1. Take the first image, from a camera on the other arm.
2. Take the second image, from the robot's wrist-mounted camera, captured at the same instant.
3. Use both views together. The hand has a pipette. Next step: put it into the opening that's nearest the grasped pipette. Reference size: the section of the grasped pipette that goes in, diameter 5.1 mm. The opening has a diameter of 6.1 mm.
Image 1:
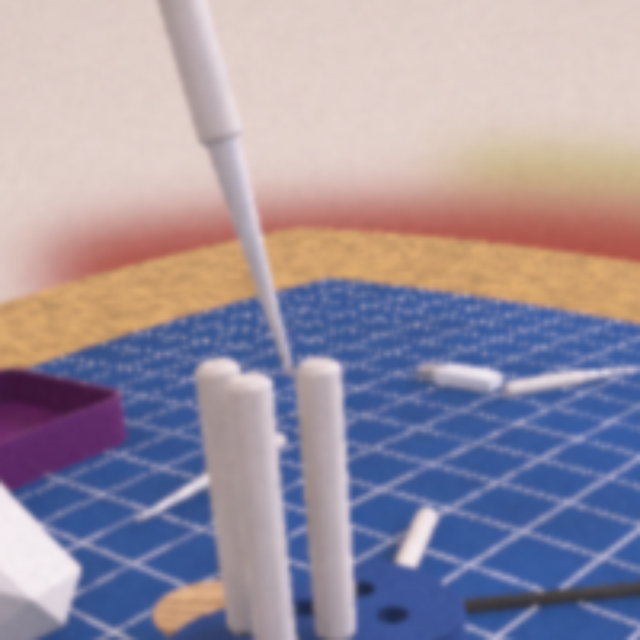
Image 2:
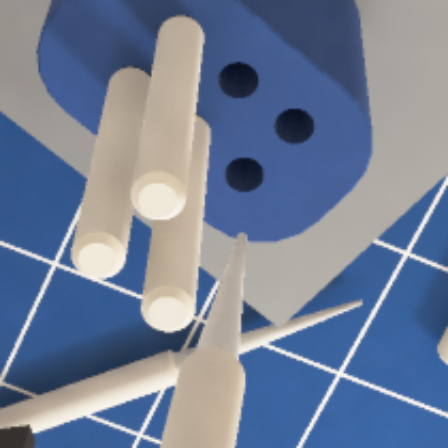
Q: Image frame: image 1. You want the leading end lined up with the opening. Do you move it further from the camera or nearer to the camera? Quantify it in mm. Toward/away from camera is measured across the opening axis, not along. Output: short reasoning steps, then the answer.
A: Image 1: leading end at x=290, y=374, opening at x=304, y=607
Image 2: leading end at x=242, y=236, opening at x=238, y=80
Let g be the gap along the axis, d the offset away from image 1's camera, and s the offset to the right in image 1
s ≈ 0.9 mm
In image 1 it looks 37.8 mm out along the axis: 0.87 g + 0.5 d = 37.8
In image 2 it looks 1.6 mm across the axis (right is positive): 0.9 d + 0.43 s = 1.6
Solving: g = 42.7 mm, d = 1.3 mm
Answer: 1.3 mm nearer

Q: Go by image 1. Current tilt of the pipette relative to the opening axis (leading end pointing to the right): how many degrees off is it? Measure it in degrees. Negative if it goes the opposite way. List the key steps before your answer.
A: Leading end at x=290, y=374
50 mm back along its center line: x=203, y=77
If it were straight, that would be at x=272, y=64
The difference has a component of 69.4 px to the left
At about 6.87 px/mm, that's 69.4 / 6.87 = 10.1 mm
Its tail end leans asin(10.1 / 50) = 12° that way, so its leading end points to the right
Answer: 12

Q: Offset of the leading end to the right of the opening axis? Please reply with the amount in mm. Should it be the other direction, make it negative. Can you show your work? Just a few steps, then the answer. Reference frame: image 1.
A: Leading end at x=290, y=374, opening at x=304, y=607
Gap along the axis ≈ 42.8 mm
Pushed straight in, it lands at x=309, y=603
Its miss has a component of 4.8 px to the right
Scale that way ≈ 5.55 px/mm
Offset = 4.8 / 5.55 = 0.9 mm
Answer: 0.9
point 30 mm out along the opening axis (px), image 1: x=291, y=451
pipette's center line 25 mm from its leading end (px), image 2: x=225, y=317
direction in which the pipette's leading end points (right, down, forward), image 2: [0.08, -0.16, 0.98]
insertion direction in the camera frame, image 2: [0.03, -0.35, 0.94]
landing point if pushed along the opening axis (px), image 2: x=248, y=82

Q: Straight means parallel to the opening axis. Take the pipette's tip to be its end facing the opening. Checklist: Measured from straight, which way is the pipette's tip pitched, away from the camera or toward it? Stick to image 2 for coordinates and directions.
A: The tip is pitched 11° away from the camera.

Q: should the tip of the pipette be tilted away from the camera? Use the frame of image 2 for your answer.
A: no
